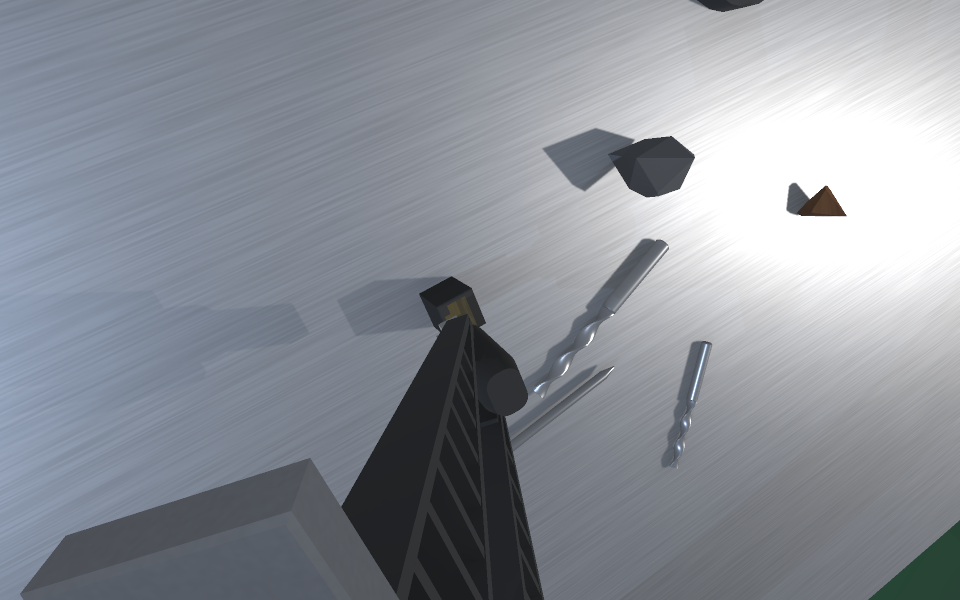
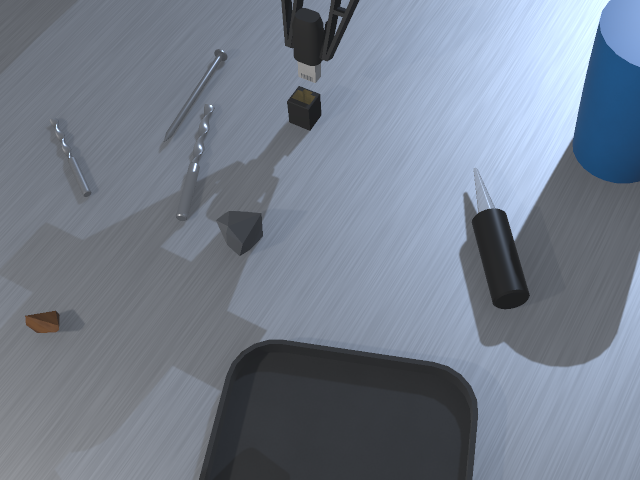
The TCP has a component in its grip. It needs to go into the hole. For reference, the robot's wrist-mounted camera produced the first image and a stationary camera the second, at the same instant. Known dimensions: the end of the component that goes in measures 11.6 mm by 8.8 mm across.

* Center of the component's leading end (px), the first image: x=453, y=334
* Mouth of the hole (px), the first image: x=462, y=315
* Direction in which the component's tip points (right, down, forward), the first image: [-0.36, -0.29, 0.89]
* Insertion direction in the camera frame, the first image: [-0.41, -0.25, 0.88]
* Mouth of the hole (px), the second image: x=303, y=97
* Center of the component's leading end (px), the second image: x=309, y=76
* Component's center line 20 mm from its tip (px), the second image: x=308, y=50
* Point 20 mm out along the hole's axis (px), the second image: x=301, y=73
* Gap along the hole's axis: 0.010 m
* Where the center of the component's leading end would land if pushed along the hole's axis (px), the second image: x=310, y=88
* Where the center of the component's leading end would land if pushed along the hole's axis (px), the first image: x=442, y=325

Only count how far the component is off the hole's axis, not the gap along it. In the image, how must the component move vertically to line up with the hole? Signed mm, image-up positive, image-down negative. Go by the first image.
+3 mm

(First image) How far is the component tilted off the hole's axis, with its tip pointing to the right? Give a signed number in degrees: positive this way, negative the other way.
3

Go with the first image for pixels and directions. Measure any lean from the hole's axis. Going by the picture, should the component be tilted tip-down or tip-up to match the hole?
tip-down

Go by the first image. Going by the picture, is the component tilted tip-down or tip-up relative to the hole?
tip-up

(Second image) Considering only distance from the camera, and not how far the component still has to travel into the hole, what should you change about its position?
Move it closer to the camera

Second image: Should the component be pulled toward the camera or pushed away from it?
pulled

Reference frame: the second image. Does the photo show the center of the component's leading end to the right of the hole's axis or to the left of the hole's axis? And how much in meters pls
0.005 m right
